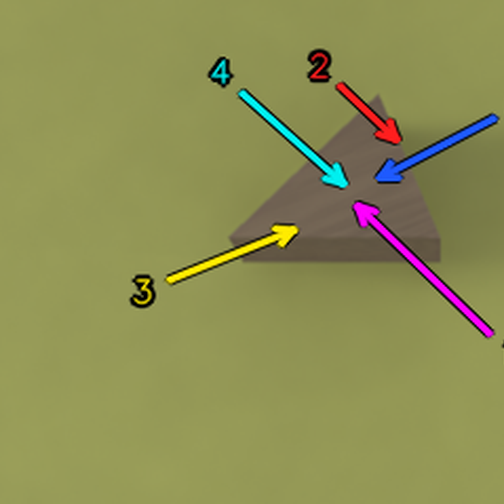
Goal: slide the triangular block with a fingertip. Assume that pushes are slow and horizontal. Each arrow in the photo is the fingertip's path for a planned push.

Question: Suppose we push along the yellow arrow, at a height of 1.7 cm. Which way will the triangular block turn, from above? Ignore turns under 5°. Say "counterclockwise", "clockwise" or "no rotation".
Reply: no rotation
